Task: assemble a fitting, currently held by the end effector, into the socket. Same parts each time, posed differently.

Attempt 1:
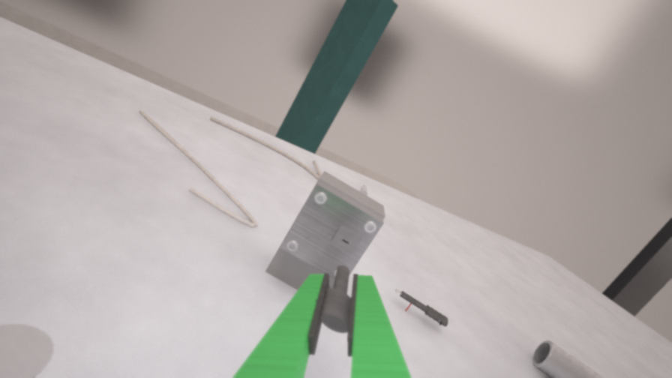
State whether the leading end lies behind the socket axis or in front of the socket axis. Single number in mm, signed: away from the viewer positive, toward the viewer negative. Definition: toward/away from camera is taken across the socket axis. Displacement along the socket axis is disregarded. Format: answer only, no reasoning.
0.5

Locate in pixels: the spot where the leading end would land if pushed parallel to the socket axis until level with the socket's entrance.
[347, 242]

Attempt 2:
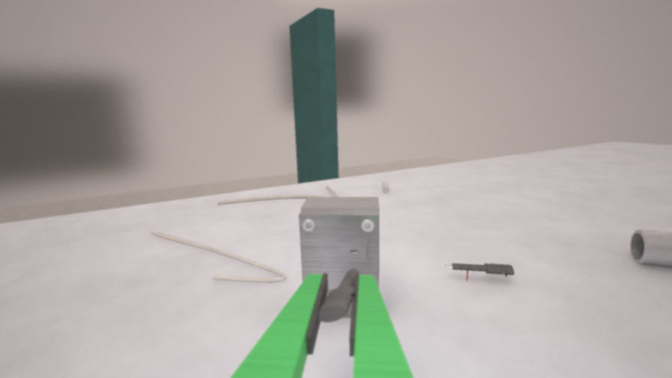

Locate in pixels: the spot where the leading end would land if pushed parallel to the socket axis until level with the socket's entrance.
[356, 251]

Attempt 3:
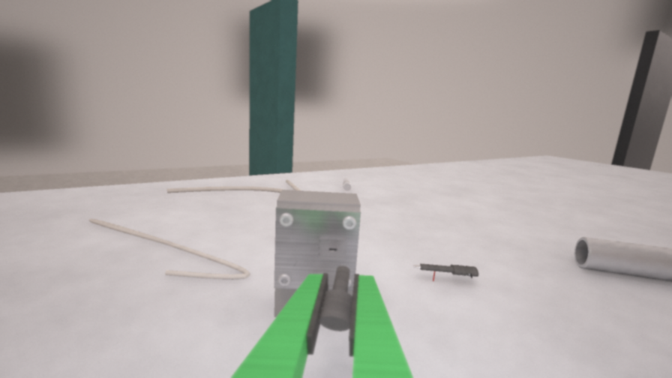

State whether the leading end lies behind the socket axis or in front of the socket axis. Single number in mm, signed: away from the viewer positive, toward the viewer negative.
3.5

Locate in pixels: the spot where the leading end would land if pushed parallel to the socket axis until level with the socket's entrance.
[342, 255]

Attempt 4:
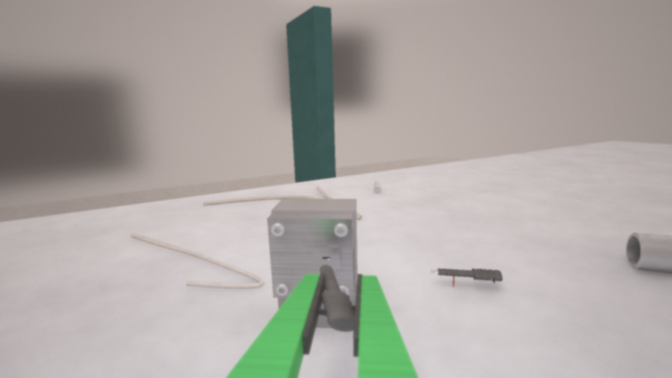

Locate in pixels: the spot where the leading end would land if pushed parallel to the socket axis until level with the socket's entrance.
[326, 258]

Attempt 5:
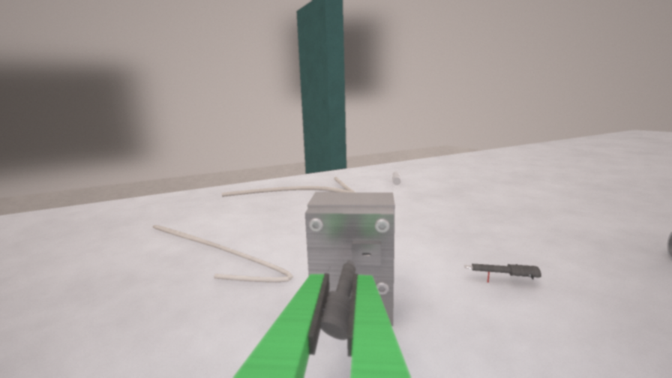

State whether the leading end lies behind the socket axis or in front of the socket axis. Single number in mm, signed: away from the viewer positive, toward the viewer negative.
3.2

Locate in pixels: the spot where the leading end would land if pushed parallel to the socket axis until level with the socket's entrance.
[351, 258]

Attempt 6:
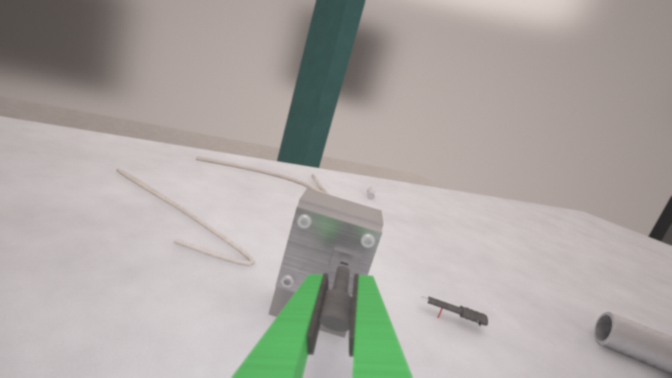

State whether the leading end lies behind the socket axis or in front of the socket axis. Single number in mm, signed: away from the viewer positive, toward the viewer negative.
0.1

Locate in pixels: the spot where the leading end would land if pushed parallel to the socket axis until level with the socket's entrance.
[344, 263]
